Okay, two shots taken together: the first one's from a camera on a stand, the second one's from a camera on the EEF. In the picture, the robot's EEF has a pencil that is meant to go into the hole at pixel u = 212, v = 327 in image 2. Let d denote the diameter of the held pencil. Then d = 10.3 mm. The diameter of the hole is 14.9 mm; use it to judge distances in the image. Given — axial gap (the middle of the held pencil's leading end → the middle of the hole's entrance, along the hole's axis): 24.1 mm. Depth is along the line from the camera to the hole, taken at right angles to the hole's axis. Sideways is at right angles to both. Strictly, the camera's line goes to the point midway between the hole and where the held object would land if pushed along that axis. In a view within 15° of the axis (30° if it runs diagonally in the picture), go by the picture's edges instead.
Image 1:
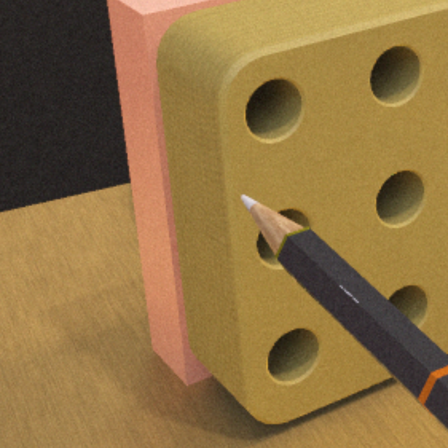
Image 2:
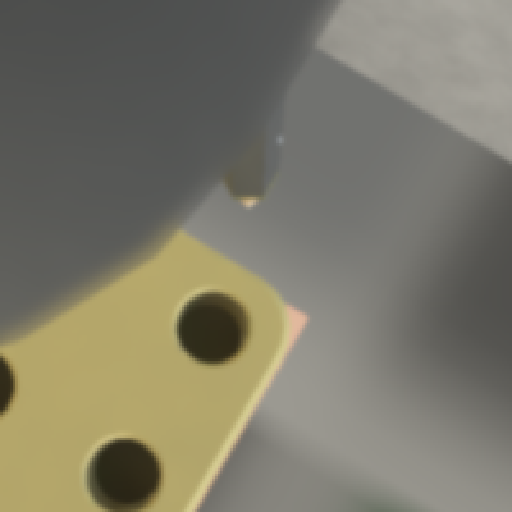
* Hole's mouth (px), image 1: [275, 110]
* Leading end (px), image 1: [243, 197]
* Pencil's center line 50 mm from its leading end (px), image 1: [367, 316]
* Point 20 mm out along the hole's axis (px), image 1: [319, 138]
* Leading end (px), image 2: [248, 203]
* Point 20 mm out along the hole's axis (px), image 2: [215, 320]
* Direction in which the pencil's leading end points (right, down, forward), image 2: [0.00, 0.25, 0.97]
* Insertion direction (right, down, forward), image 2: [-0.05, 0.20, 0.98]
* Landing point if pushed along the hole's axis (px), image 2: [242, 221]
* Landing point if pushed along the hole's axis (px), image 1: [192, 158]

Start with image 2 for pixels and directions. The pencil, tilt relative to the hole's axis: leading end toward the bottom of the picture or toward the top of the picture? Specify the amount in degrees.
Down, 3°

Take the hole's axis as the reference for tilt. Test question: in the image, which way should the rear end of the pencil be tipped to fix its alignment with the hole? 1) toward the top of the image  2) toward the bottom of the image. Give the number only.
2

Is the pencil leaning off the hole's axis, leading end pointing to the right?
Yes

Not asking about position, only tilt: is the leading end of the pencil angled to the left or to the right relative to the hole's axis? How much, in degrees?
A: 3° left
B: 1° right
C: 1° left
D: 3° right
D

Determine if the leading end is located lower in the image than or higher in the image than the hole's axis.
Higher
